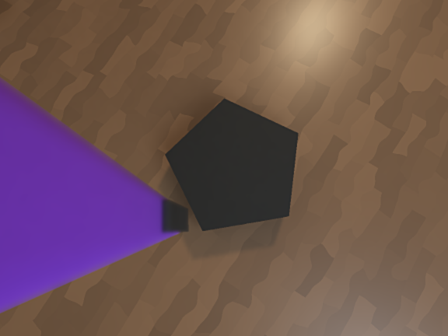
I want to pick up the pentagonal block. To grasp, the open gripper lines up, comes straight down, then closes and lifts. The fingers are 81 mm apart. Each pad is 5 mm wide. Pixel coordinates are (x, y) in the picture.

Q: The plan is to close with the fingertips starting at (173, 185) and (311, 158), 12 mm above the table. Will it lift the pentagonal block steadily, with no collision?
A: Yes.
